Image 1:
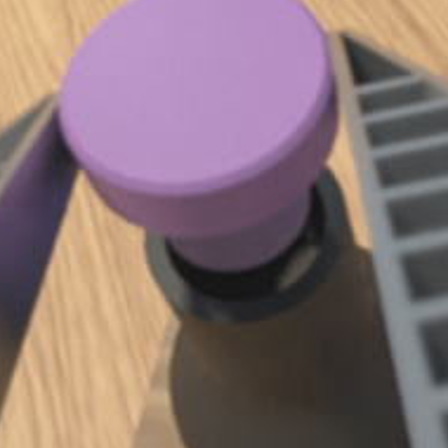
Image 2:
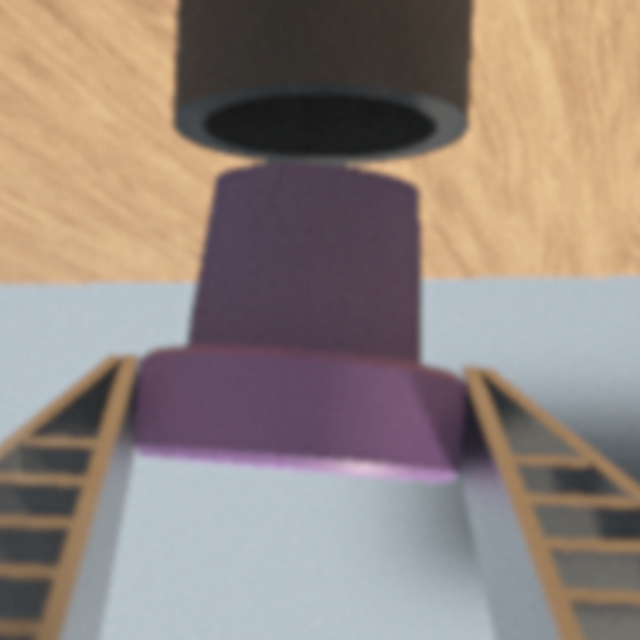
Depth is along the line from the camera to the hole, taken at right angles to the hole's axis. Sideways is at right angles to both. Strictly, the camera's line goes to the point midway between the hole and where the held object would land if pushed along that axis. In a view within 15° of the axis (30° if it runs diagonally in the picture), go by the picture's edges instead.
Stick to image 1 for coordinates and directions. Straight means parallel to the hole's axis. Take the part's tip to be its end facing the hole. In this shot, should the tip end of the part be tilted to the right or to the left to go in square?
It should be tilted to the right.
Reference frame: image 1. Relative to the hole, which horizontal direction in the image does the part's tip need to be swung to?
Right
